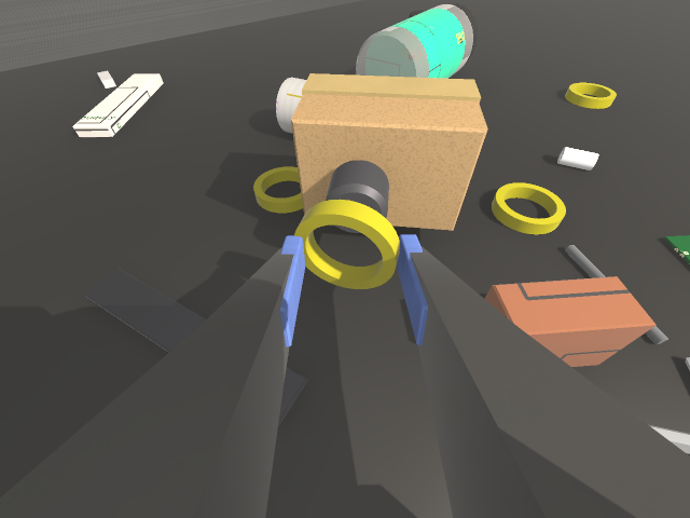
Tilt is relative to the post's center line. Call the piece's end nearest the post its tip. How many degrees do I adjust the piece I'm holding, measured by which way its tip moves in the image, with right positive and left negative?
-9°

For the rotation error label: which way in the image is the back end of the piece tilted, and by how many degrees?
Left, 9°

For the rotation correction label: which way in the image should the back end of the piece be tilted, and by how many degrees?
Right, 9°
